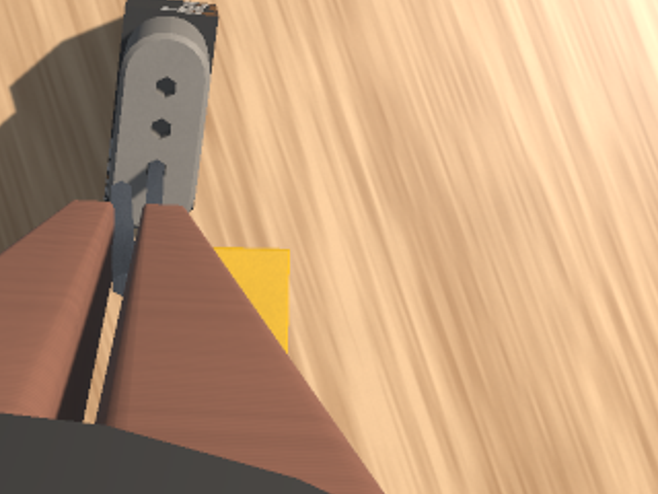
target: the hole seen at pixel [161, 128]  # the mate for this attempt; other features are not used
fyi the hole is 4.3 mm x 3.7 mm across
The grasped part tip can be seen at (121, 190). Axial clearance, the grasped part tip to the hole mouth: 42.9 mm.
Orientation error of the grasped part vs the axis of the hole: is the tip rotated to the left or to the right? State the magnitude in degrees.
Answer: 4 deg left
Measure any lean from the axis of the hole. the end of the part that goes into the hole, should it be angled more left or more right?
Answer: right
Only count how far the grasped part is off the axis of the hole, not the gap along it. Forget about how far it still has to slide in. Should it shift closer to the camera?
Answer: No
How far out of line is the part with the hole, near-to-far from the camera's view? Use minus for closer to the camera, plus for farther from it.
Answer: -2.4 mm
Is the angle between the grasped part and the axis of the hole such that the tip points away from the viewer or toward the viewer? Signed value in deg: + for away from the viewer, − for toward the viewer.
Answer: -1
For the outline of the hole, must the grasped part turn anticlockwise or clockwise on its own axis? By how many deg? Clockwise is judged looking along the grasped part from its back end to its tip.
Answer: Hard to tell from this view: somewhere between 17 deg clockwise and 12 deg anticlockwise. I'd look again from closer, or from another side.
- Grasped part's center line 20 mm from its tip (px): (123, 245)
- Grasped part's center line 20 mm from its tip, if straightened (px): (113, 241)
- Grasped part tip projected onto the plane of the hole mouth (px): (133, 113)
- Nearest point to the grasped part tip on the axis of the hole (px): (156, 208)
